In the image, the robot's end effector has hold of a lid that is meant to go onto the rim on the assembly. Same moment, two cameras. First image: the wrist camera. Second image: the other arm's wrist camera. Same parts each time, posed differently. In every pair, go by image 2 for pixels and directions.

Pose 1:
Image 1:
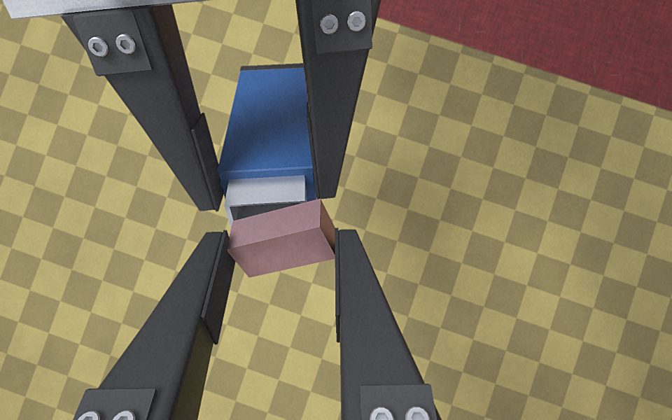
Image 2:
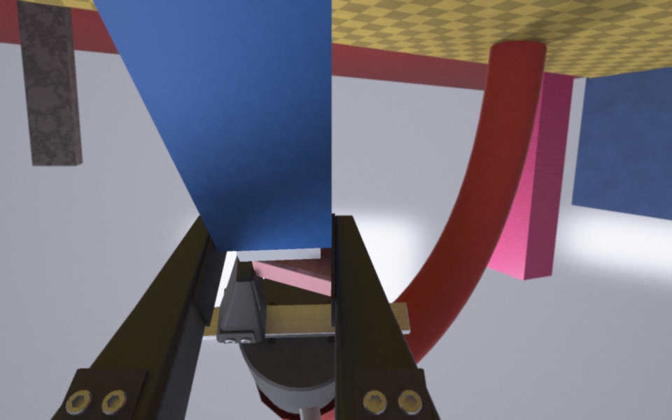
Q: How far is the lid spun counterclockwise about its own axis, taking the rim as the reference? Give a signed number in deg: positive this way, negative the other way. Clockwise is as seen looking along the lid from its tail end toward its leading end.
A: 18

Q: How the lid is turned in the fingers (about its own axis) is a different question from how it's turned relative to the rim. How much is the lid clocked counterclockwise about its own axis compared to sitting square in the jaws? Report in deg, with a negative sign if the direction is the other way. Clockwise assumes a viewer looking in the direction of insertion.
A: 18

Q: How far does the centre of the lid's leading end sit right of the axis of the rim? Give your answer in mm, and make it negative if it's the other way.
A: 7

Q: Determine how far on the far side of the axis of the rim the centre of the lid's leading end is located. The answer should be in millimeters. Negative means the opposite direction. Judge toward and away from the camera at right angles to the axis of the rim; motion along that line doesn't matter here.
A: -2
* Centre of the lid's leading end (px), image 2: (300, 252)
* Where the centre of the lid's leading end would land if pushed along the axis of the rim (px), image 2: (299, 245)

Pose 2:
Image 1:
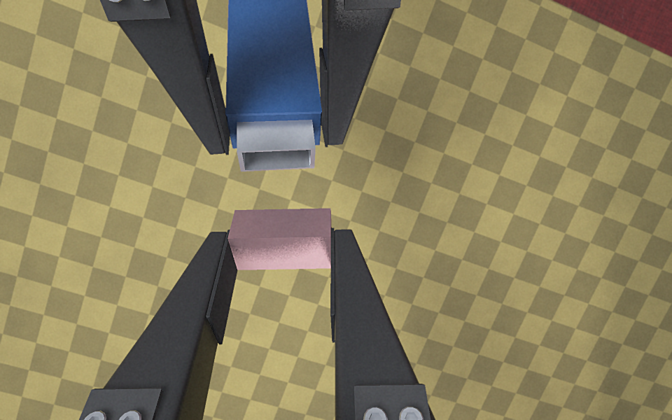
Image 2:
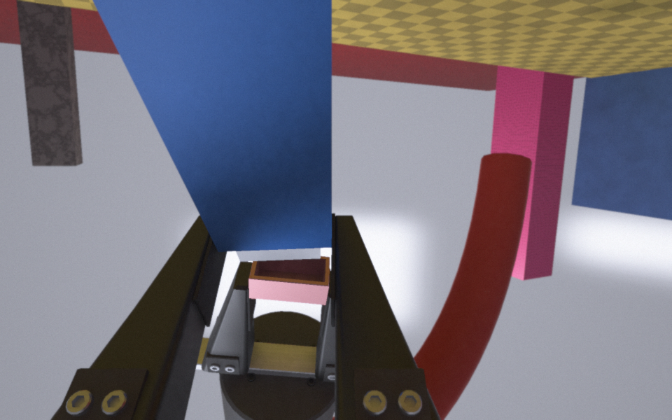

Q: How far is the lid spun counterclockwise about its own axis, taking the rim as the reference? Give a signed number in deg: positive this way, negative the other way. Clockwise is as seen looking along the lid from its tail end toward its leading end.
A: 5

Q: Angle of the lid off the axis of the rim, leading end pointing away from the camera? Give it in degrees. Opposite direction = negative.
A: 13

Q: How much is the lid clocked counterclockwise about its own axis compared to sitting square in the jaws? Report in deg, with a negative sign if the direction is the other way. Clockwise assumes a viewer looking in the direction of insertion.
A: 0

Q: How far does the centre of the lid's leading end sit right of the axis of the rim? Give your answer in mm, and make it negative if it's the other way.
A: 2

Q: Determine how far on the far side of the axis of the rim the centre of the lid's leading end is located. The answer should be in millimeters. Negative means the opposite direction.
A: 3
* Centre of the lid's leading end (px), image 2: (291, 267)
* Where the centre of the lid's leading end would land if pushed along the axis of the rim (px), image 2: (285, 236)
